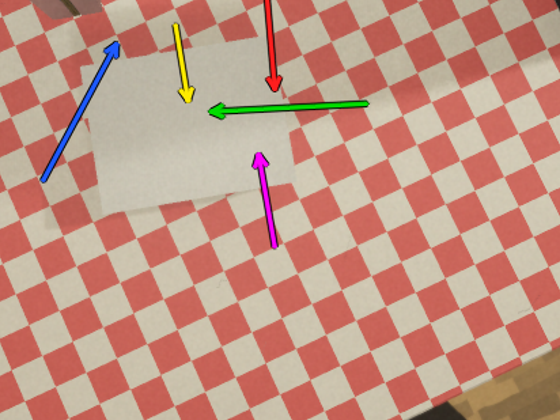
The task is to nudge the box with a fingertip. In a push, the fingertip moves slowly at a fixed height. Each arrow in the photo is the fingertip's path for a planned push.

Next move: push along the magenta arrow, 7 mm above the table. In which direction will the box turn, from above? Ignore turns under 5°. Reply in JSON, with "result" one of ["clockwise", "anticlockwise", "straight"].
{"result": "anticlockwise"}
